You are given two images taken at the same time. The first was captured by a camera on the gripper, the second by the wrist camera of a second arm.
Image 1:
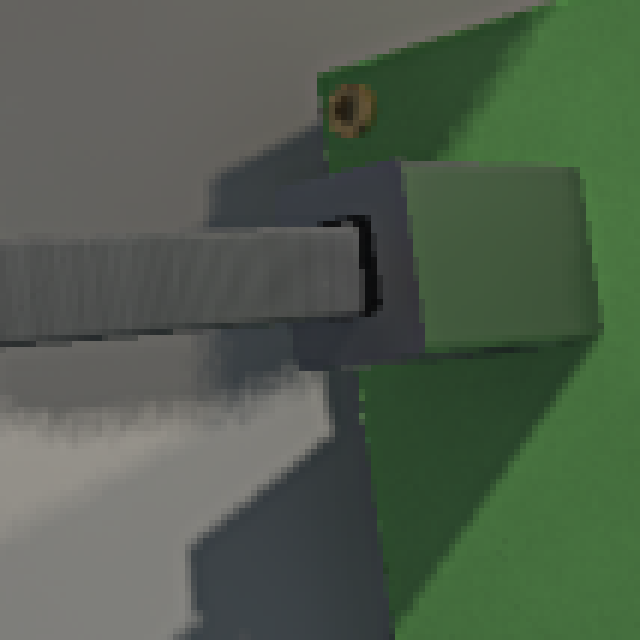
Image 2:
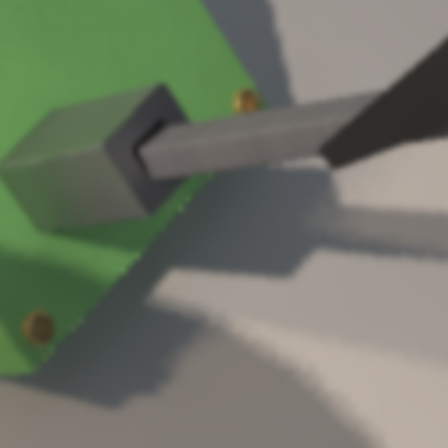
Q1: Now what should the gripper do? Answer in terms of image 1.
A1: Tilt the held rectangular piece's back end 2° to the near side, pivoting on its tip. Twist it 7° counterclockwise, as seen from its back end. Move the held rectangular piece 1.1 mm to the near side. Then guide it straight in.
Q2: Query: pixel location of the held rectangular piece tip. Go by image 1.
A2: (335, 272)
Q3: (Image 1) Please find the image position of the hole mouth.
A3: (347, 268)
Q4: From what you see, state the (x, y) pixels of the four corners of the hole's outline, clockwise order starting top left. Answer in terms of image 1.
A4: (312, 225), (369, 211), (383, 313), (325, 323)
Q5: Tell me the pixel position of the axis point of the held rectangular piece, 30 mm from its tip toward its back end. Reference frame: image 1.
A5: (98, 286)
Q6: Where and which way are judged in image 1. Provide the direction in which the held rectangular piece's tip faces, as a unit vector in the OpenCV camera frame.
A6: [0.75, -0.06, 0.66]
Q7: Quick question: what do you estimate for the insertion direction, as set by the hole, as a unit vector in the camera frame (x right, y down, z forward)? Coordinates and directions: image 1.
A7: [0.72, -0.04, 0.69]
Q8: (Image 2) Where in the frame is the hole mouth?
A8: (156, 148)
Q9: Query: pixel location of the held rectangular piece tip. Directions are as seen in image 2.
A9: (162, 153)
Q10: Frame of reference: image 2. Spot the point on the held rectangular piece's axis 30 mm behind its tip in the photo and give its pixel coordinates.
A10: (296, 132)
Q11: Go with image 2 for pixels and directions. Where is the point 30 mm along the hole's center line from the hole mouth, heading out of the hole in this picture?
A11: (284, 122)
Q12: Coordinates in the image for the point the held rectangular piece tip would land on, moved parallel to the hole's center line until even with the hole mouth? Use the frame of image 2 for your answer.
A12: (161, 153)
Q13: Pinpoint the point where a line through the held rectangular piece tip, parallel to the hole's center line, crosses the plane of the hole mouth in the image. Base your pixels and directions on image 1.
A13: (338, 272)
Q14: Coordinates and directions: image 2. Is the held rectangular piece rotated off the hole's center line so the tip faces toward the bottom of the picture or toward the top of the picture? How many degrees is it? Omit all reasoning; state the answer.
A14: up, 2°
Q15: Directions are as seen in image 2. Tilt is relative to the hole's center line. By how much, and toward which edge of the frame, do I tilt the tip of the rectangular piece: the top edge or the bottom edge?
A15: 2° toward the bottom edge
